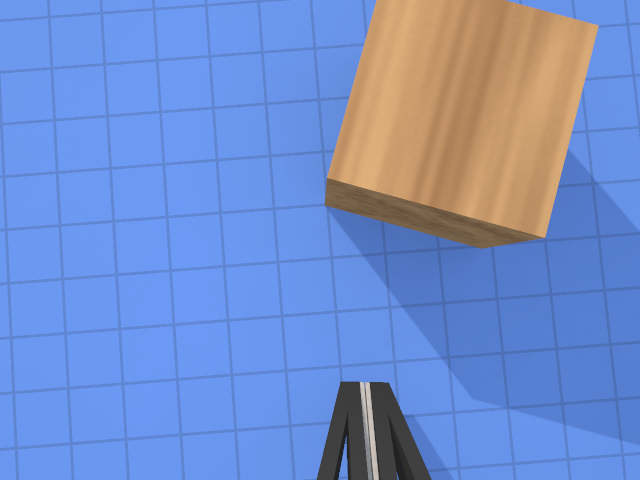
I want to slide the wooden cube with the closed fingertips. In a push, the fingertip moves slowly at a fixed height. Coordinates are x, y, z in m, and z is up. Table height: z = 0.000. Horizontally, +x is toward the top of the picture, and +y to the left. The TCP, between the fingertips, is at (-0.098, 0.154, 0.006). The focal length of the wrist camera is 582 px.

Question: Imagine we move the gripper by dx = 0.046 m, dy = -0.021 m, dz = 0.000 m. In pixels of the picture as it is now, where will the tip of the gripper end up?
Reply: (460, 168)

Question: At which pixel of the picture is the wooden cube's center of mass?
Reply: (440, 129)

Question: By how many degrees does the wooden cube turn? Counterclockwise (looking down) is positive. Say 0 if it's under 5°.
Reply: 23

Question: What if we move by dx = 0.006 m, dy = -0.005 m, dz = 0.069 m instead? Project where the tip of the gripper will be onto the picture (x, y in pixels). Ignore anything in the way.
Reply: (486, 473)

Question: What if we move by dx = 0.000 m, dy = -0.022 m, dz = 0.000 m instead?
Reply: (472, 390)
